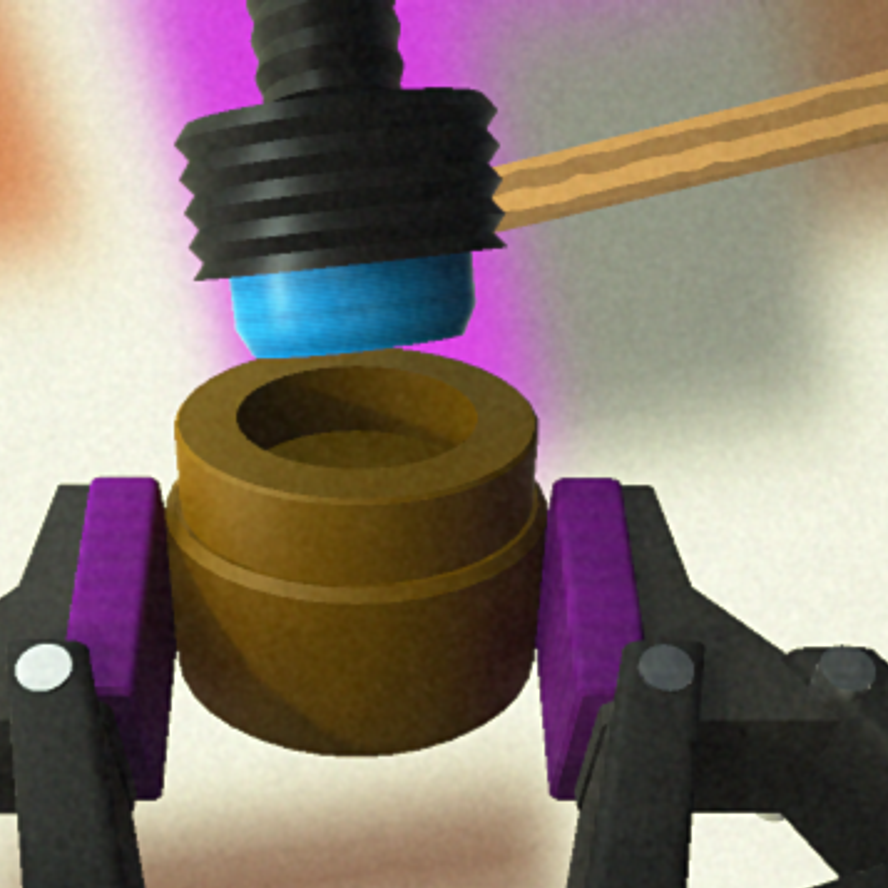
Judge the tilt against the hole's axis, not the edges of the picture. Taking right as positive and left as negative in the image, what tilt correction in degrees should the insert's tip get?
-6°

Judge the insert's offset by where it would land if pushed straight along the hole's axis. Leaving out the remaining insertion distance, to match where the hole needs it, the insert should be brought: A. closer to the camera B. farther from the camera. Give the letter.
A

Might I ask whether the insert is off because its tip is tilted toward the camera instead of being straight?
Yes

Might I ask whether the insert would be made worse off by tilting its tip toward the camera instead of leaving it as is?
Yes

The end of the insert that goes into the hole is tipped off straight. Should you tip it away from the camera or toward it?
away
